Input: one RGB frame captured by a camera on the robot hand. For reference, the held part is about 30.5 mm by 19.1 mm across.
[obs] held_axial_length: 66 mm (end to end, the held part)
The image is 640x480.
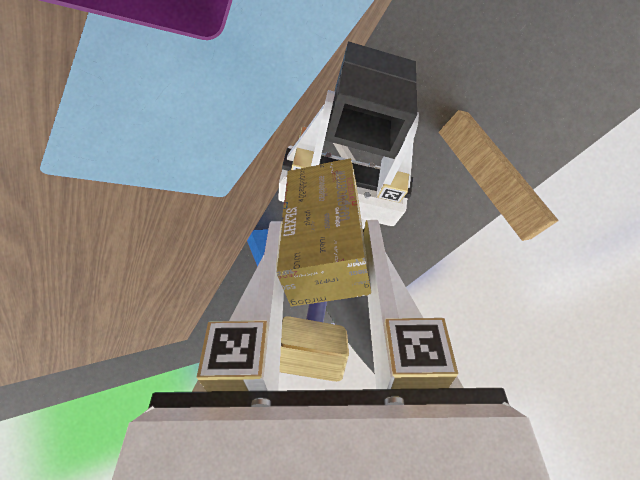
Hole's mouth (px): [368, 128]
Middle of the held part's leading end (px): [323, 181]
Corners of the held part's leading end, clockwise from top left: [287, 170], [351, 158], [357, 191], [298, 203]
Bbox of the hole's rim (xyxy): [334, 103, 405, 151]
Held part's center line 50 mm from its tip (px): [324, 251]
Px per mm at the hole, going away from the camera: 1.5
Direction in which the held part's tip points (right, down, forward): [0.00, -0.66, 0.75]
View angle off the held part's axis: 32 degrees
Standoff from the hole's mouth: 49.7 mm
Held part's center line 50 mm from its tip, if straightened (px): [307, 268]
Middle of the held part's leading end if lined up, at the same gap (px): [362, 191]
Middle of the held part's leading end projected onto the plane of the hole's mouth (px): [335, 119]

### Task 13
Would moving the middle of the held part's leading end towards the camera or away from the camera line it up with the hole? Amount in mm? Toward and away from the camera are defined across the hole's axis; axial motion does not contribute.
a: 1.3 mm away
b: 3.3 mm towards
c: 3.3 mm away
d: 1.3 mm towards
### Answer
c

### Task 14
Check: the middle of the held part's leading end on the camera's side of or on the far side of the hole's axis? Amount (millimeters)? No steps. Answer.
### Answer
Camera's side, 3.3 mm

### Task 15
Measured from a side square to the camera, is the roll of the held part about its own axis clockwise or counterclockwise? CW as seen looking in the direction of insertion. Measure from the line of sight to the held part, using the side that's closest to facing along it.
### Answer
Counterclockwise

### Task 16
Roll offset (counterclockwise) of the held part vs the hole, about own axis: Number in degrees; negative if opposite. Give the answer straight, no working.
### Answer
26

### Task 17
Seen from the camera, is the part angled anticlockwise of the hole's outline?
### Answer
Yes

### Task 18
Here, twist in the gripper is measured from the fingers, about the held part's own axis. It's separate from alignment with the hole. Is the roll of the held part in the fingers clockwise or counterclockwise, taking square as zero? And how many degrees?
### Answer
Counterclockwise, 12 degrees

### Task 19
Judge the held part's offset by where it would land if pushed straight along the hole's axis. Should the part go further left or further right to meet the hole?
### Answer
right

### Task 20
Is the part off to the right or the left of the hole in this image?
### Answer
The left

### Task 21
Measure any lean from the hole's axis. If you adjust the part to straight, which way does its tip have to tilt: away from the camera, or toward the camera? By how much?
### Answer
Toward the camera, 13 degrees

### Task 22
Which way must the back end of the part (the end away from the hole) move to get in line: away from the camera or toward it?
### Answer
Away from the camera
